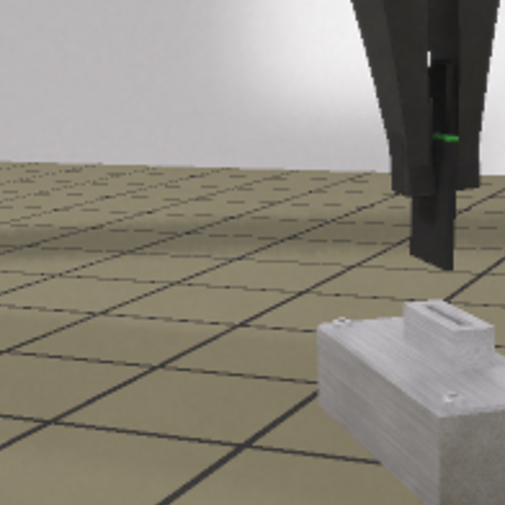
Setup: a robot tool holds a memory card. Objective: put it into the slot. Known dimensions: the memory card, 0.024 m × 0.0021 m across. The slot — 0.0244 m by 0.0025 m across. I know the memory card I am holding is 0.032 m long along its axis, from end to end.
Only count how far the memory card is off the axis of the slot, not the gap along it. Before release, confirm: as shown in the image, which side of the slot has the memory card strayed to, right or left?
Left
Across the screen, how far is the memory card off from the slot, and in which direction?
4 mm to the left
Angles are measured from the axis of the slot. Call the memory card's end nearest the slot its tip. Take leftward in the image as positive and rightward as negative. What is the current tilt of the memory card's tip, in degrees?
2°
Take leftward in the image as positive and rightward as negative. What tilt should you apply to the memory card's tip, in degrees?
-2°
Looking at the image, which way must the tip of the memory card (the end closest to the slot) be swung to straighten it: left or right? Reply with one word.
right
